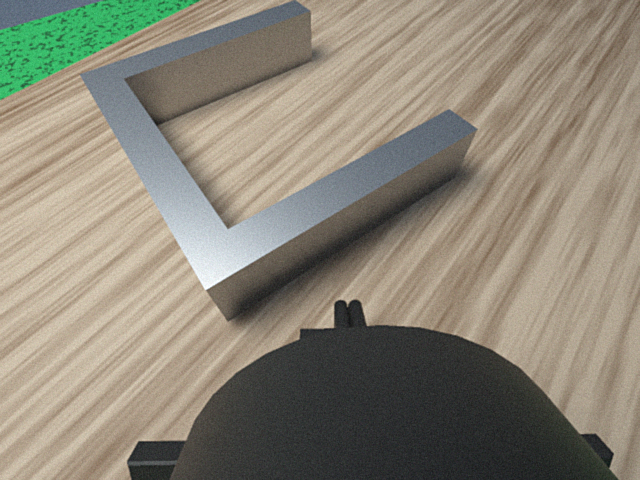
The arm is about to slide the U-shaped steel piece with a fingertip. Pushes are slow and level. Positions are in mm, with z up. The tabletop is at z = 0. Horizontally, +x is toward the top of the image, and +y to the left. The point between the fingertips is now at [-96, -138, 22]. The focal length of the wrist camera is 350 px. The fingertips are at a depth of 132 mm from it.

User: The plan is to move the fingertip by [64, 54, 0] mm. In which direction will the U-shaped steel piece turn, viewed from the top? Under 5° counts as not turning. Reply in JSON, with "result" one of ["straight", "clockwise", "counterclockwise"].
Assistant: {"result": "clockwise"}

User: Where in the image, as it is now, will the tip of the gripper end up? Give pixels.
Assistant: [228, 192]
